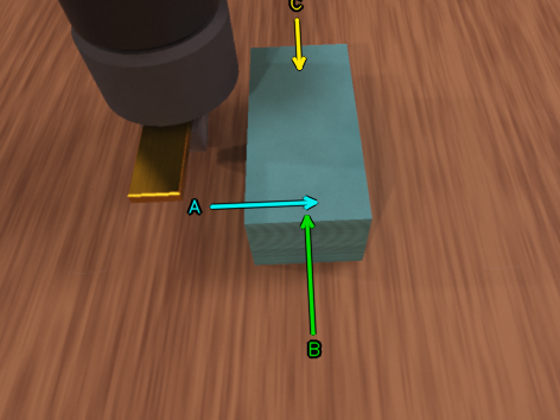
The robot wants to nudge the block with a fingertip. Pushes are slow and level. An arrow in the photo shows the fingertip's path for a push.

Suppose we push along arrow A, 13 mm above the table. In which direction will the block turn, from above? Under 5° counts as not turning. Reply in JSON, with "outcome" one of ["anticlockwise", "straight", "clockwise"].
{"outcome": "anticlockwise"}
